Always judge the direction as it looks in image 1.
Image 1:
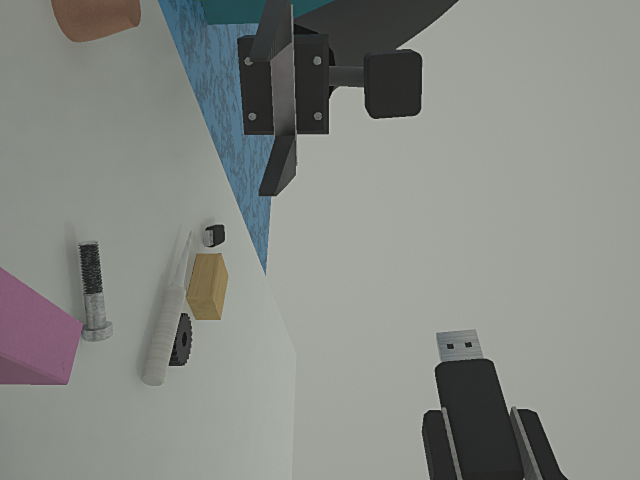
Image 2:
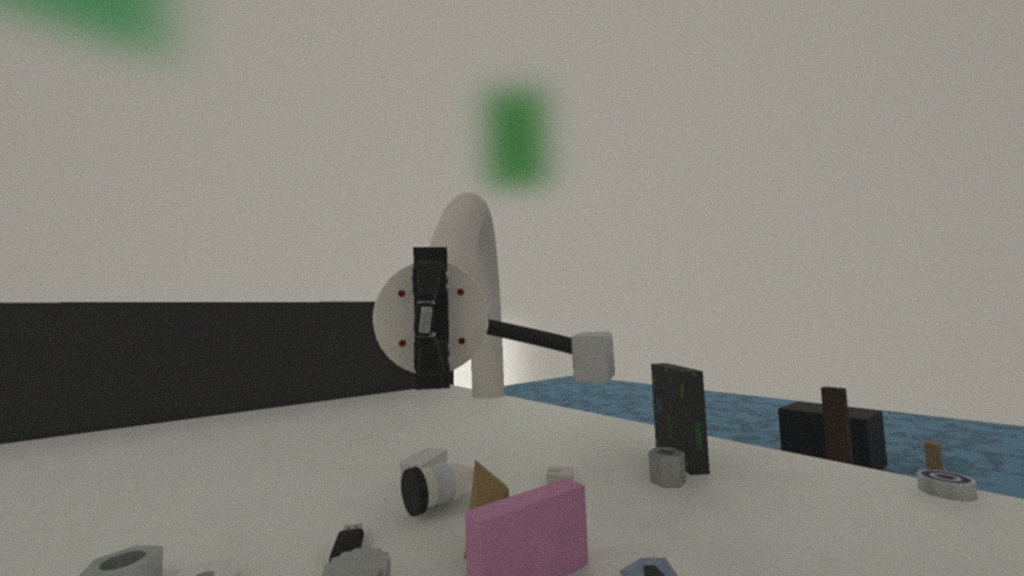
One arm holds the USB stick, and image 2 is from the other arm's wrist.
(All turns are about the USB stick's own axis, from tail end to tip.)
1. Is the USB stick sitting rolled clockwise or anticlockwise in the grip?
anticlockwise
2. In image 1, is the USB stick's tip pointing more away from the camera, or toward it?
away
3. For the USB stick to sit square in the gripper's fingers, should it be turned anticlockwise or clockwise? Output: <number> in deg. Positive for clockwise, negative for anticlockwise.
7
